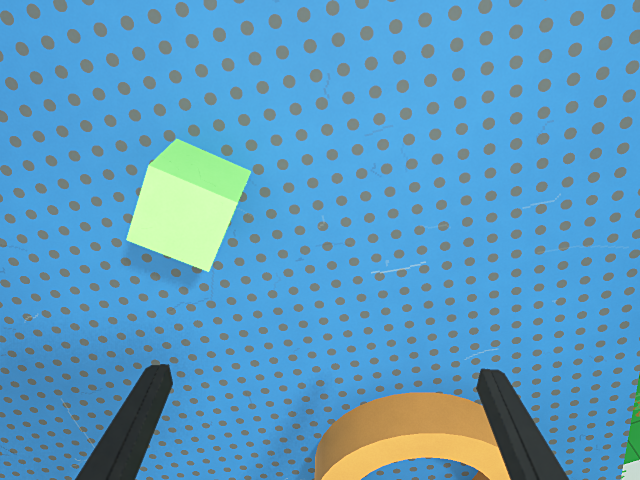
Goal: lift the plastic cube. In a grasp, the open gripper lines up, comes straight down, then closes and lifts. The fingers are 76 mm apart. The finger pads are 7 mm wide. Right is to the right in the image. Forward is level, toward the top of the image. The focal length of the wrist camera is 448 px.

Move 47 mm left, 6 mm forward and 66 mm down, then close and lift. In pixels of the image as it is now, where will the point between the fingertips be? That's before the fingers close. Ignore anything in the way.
(201, 231)

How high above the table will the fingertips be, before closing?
14 mm

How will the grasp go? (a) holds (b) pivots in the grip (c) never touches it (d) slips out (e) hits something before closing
d

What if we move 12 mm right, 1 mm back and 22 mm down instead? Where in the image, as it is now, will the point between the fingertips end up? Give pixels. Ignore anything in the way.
(367, 322)
